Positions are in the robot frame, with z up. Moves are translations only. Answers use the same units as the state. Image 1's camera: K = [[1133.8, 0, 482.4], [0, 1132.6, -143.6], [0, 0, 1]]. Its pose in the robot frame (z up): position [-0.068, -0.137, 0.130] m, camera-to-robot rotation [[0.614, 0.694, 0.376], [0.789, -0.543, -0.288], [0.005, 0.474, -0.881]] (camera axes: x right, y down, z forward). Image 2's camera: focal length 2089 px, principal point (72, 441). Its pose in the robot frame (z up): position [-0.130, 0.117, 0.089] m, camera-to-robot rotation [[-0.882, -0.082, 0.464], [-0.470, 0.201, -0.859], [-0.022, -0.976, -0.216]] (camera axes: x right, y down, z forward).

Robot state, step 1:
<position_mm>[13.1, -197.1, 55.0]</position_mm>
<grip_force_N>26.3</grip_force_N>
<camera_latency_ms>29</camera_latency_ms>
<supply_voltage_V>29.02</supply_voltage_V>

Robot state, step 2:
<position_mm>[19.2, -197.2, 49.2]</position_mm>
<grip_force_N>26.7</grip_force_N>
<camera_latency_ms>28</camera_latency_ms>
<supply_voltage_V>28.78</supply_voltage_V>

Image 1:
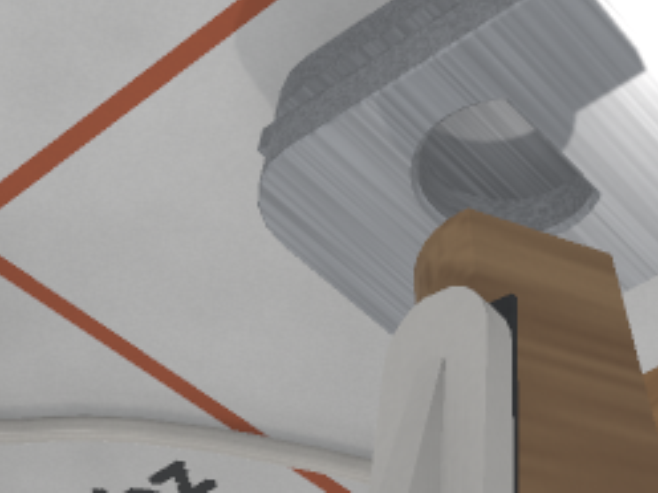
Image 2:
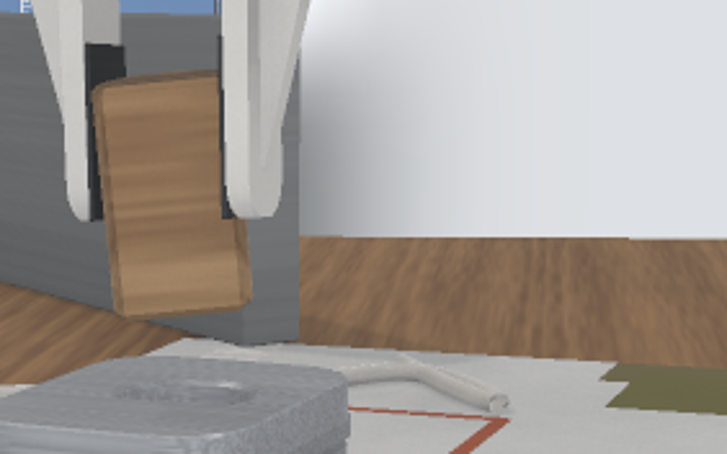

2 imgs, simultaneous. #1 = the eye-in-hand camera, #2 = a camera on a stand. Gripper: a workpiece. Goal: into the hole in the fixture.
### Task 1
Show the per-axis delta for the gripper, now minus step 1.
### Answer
[6.1, -0.1, -5.8]

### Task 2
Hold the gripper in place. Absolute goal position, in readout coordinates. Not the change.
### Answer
[19.2, -197.2, 49.2]

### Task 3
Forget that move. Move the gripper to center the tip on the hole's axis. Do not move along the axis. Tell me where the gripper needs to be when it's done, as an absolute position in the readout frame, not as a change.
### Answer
[19.2, -197.4, 49.2]
